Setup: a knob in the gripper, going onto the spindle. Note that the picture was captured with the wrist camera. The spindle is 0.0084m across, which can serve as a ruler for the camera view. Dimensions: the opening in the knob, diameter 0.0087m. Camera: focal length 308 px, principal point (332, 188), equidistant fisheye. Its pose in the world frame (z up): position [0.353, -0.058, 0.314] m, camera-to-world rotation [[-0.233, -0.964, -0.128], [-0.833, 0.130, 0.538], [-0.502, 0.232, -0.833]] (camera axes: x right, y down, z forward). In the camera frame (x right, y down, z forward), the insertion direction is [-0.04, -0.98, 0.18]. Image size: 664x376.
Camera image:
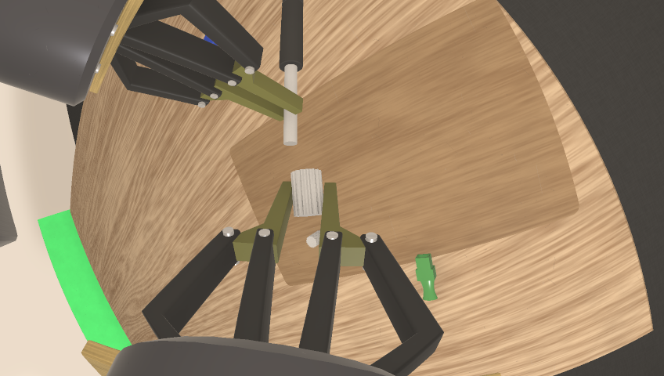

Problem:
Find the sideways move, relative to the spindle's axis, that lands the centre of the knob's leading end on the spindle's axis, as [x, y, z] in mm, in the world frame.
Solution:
[-4.2, 20.9, -11.2]
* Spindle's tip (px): (290, 143)
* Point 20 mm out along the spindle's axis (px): (290, 175)
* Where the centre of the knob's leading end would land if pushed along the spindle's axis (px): (305, 130)

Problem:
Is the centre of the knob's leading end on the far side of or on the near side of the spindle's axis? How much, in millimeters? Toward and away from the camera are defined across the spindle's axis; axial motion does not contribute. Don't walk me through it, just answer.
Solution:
Near side, 22 mm
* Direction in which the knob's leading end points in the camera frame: [-0.09, -0.98, 0.15]
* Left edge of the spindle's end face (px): (283, 143)

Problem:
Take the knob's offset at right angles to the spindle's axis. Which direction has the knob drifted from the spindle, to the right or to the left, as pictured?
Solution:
It has drifted to the right.

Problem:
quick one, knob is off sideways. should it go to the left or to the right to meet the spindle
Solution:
to the left

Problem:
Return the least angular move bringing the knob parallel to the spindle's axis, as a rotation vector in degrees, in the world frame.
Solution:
[-1, 3, -1]

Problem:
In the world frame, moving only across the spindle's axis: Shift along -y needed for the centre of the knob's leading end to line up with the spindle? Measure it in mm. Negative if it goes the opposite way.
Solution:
-21
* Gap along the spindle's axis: 23 mm
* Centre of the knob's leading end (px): (306, 172)

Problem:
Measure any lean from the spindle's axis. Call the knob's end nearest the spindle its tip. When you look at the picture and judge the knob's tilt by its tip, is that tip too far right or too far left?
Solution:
The tip is too far left.

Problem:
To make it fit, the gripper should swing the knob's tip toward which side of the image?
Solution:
Right
